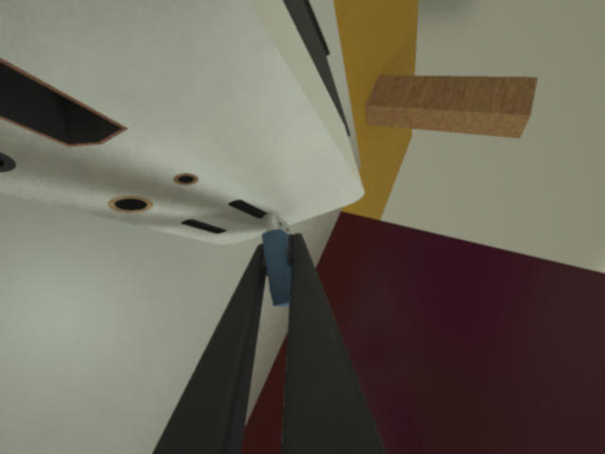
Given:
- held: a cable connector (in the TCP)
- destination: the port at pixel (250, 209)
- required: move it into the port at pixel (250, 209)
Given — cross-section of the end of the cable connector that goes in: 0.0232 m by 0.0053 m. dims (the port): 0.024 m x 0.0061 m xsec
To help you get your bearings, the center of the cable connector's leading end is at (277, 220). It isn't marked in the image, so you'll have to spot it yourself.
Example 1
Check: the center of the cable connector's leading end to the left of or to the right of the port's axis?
Right
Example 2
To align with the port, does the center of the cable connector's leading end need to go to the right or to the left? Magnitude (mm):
Left, 10 mm
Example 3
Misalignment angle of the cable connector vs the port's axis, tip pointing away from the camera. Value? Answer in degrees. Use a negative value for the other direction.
0
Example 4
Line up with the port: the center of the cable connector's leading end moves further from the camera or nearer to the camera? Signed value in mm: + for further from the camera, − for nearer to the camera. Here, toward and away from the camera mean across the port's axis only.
-17
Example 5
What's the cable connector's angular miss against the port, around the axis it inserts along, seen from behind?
8 degrees clockwise
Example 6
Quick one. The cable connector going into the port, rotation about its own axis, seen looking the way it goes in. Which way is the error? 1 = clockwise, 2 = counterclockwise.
1
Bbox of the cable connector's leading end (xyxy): [263, 212, 288, 227]
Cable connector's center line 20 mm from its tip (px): (284, 262)
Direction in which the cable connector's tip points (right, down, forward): [-0.19, -0.93, 0.31]
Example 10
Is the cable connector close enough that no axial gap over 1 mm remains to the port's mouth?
Yes
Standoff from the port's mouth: 0 mm
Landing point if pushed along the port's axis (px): (277, 220)
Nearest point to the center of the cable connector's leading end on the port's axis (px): (250, 210)
